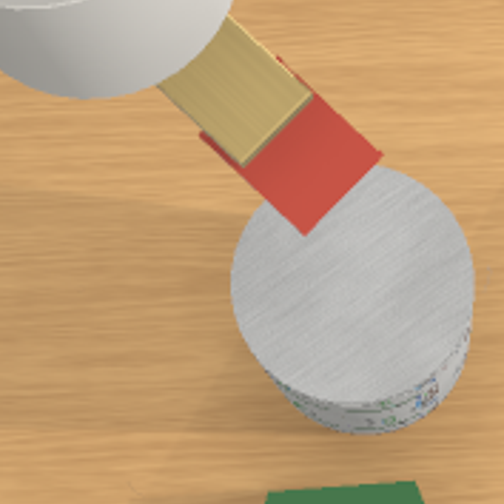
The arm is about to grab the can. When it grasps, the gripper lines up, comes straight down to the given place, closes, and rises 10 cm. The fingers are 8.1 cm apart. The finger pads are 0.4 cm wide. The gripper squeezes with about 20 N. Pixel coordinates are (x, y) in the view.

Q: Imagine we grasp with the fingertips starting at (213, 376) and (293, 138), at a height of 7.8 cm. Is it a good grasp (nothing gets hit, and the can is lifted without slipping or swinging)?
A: No.
